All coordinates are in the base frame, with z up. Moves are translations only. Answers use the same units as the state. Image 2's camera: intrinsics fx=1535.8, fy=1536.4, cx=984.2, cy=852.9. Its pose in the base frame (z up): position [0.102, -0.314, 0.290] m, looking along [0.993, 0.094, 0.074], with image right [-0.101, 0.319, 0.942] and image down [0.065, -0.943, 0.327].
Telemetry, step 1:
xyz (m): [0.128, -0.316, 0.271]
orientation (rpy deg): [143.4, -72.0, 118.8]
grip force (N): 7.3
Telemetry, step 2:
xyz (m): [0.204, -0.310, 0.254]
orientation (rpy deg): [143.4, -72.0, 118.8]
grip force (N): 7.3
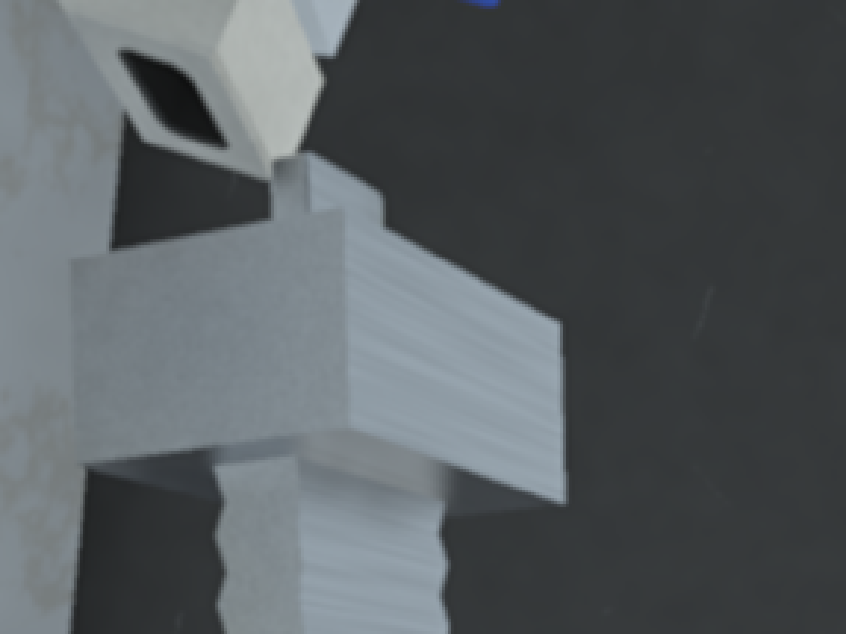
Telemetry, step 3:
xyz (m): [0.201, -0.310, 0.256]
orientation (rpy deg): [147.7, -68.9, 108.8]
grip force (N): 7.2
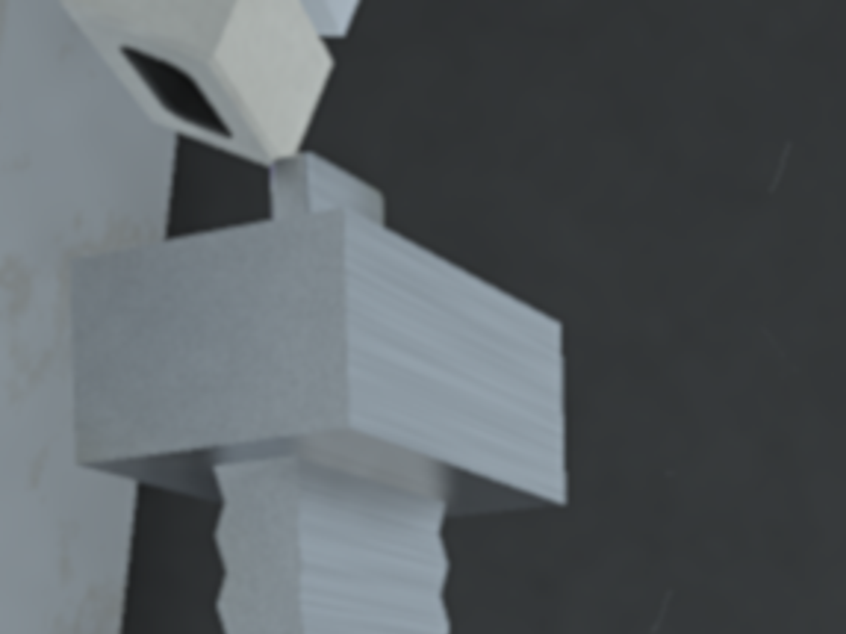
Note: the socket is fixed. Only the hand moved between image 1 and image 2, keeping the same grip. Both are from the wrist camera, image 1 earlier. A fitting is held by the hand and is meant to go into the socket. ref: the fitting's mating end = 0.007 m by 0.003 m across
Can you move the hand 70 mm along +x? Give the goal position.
[0.271, -0.310, 0.256]
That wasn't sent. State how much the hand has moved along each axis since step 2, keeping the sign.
[-0.003, 0.000, 0.002]
